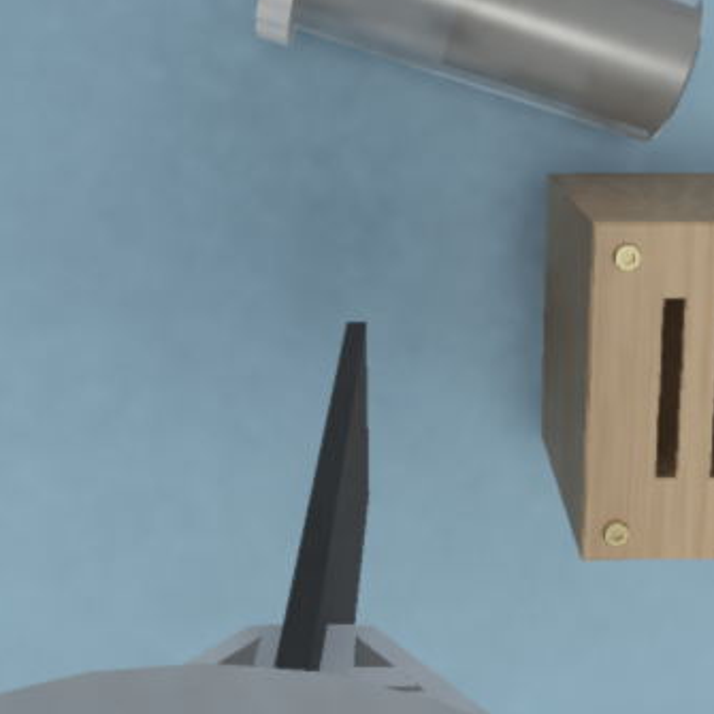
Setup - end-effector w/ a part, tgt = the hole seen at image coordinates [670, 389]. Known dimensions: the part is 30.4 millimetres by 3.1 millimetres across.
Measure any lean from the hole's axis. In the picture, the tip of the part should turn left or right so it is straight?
left
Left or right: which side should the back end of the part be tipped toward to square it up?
Right
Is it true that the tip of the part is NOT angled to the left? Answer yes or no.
yes
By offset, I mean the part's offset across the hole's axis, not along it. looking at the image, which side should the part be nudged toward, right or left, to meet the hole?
right
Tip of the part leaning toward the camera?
Yes
